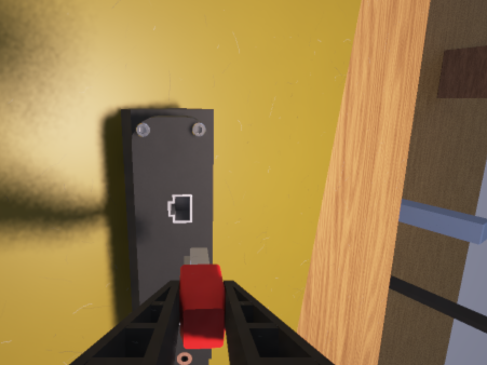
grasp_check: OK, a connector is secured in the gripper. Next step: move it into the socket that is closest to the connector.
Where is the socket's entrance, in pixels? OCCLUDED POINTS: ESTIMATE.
(182, 208)

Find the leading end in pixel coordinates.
(198, 261)

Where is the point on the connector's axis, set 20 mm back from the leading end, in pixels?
(200, 292)

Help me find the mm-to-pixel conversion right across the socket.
2.1

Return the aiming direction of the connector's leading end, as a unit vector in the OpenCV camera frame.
[-0.05, -0.22, 0.97]

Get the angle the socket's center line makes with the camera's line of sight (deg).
20

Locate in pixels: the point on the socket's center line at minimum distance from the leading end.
(181, 237)

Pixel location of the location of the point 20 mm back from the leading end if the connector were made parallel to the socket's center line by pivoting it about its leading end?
(200, 292)

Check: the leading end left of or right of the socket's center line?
right

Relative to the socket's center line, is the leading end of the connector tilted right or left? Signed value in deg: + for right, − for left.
0

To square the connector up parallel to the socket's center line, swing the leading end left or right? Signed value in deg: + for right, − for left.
0

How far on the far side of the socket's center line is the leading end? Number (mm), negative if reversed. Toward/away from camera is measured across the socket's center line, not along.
10.2

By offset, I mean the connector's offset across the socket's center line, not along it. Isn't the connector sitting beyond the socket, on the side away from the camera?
Yes

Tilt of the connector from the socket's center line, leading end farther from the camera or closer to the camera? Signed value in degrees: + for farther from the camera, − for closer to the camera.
0
